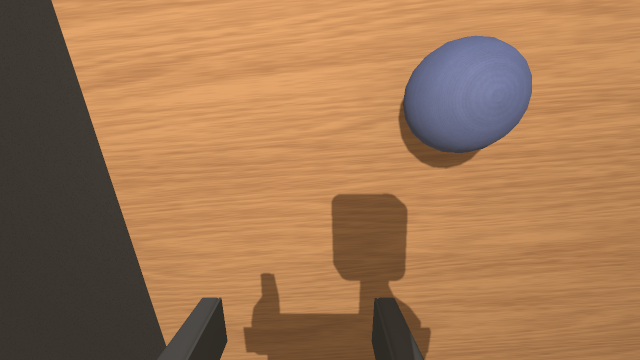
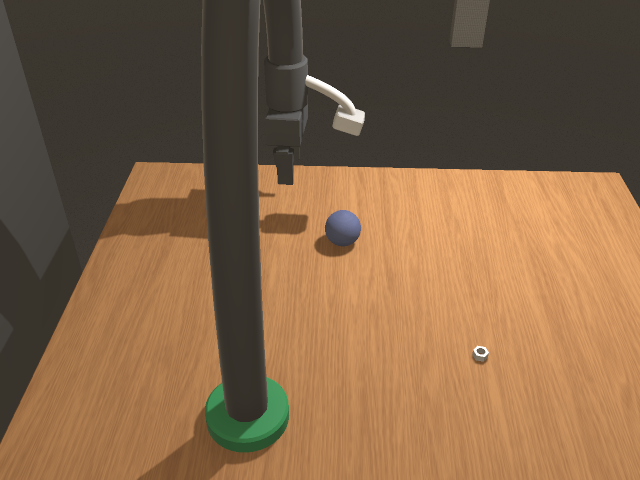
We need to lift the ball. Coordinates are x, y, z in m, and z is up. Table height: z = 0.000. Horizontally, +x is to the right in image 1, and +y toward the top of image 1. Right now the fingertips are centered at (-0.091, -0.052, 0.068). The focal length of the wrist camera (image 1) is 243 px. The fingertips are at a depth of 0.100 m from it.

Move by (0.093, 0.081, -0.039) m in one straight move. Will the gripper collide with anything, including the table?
Yes

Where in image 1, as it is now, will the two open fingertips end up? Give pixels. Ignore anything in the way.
(434, 114) and (565, 114)
